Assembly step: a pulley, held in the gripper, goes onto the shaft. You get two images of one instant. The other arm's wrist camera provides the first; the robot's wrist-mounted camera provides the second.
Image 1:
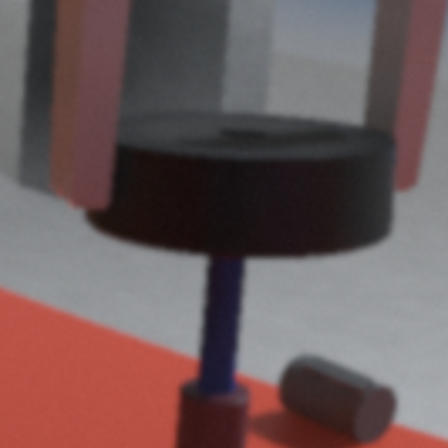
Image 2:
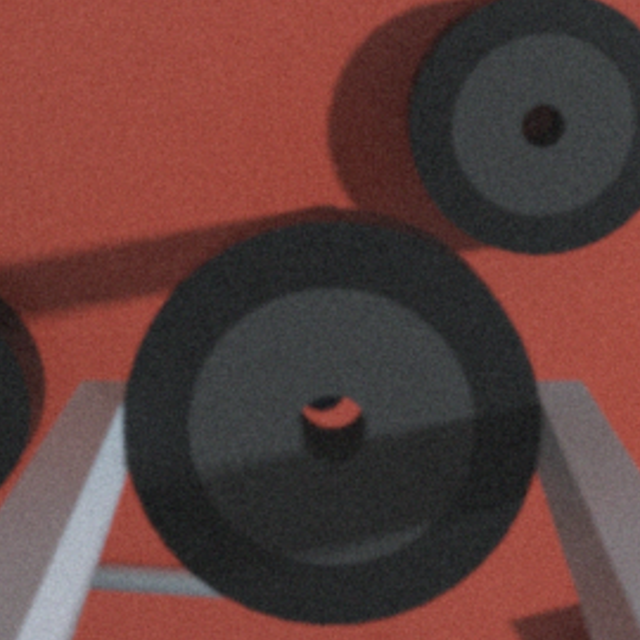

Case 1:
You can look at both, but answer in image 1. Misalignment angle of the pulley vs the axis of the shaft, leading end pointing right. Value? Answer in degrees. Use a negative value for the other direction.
2

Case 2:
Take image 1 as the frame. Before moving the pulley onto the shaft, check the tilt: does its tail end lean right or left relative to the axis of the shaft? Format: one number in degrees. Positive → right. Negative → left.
-2

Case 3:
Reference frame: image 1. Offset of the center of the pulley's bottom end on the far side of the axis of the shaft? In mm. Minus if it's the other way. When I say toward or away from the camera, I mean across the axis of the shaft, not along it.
0.4

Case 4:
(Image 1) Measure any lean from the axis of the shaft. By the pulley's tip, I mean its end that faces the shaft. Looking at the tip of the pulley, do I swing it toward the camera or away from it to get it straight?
Away
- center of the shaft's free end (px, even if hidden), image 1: [228, 237]
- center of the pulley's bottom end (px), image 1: [237, 225]
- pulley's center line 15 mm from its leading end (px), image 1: [241, 142]
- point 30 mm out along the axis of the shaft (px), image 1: [242, 72]
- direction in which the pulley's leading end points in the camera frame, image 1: [-0.04, 1.00, -0.05]
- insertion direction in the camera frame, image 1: [-0.08, 1.00, 0.03]
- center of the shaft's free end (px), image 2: [321, 389]
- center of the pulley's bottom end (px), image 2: [331, 396]
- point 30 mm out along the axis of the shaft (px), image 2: [319, 470]
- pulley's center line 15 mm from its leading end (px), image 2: [331, 425]
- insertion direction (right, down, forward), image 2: [0.00, -0.25, 0.97]
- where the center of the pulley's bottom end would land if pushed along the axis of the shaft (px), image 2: [331, 391]
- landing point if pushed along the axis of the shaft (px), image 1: [236, 237]

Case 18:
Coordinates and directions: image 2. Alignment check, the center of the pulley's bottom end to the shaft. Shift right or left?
left

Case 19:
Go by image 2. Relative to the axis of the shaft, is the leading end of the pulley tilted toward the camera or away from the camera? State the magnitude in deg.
away, 5 deg

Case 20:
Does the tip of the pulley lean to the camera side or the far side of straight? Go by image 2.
It leans to the far side, by 5°.
